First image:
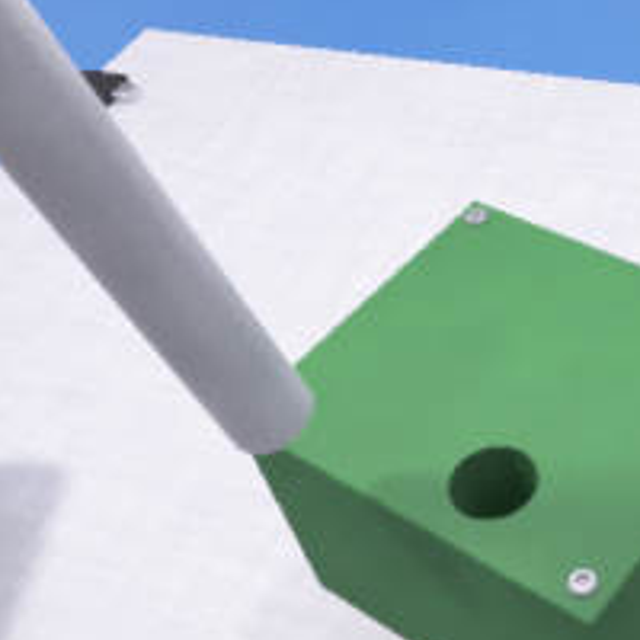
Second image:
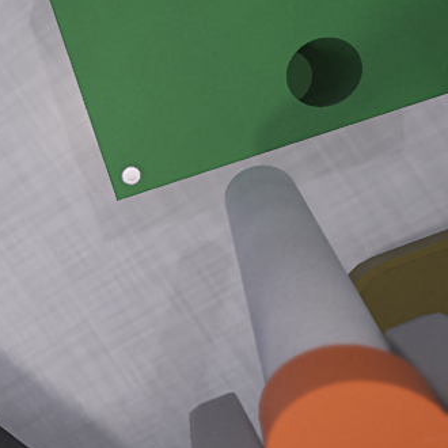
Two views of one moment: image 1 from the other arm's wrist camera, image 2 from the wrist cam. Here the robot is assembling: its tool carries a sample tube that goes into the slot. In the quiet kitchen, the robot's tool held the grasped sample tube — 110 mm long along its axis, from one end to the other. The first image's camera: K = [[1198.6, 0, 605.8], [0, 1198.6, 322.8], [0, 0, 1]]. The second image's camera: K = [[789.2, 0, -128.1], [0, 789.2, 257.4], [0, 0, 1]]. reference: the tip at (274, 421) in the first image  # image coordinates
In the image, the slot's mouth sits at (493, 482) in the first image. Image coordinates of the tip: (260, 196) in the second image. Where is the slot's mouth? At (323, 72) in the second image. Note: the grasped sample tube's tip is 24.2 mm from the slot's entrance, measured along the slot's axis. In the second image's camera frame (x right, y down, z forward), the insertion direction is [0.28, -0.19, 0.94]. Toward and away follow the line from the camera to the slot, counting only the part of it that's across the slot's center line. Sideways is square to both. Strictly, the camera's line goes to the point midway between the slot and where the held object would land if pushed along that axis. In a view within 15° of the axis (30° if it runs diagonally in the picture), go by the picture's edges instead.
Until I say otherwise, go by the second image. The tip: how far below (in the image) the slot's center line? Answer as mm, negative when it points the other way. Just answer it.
28.6
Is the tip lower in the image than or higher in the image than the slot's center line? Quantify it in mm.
lower, 28.6 mm
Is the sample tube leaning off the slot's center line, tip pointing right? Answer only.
yes
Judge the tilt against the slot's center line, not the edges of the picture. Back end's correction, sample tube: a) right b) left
a
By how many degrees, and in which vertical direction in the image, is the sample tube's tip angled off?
8.4° up
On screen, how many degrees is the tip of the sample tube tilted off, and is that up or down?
8.4°, up
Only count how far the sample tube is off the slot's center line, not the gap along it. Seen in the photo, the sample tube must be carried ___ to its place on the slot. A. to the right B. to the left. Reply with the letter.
A
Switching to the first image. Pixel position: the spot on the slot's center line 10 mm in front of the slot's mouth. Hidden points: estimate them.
(482, 447)
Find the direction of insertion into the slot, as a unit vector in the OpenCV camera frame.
[0.12, 0.70, 0.71]
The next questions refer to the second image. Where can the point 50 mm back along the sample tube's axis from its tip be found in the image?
(288, 269)
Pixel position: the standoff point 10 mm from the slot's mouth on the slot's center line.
(335, 70)
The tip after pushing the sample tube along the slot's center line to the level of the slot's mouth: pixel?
(242, 186)
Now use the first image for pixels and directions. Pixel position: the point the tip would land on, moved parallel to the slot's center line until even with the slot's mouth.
(316, 505)
